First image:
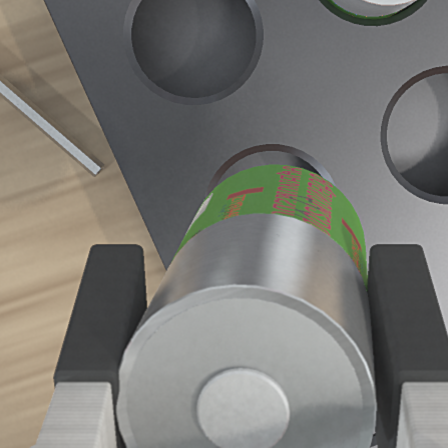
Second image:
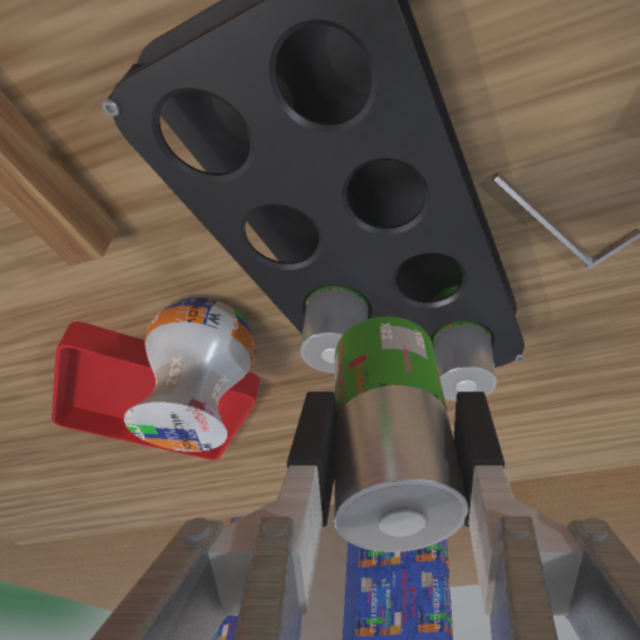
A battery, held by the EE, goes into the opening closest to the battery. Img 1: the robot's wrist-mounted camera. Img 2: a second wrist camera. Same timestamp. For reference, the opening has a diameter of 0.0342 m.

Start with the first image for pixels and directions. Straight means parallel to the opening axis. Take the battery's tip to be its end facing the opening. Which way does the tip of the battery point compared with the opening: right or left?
Right

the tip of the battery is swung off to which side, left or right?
right

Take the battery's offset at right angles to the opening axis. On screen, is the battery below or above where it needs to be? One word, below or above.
above

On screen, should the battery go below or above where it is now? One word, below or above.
below

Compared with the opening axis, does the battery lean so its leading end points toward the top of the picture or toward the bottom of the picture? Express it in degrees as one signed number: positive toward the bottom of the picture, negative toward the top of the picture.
-10

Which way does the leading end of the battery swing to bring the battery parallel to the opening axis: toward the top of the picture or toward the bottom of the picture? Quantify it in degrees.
down, 10°

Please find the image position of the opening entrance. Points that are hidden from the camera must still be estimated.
[271, 212]

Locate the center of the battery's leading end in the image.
[277, 248]

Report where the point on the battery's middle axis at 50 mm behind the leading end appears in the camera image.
[252, 369]

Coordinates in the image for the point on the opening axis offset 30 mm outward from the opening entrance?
[273, 227]

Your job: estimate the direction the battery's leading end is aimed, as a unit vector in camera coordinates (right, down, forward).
[0.09, -0.26, 0.96]

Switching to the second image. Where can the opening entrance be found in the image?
[385, 199]

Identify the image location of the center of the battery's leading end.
[384, 355]

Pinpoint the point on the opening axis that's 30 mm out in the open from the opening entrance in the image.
[385, 244]

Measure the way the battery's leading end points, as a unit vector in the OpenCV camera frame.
[-0.09, -0.66, 0.74]

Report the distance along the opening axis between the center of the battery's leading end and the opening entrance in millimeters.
83.1 mm

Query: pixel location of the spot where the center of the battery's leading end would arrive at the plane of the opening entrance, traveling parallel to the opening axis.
[386, 205]

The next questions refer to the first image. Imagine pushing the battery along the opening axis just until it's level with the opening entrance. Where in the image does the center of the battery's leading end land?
[270, 201]
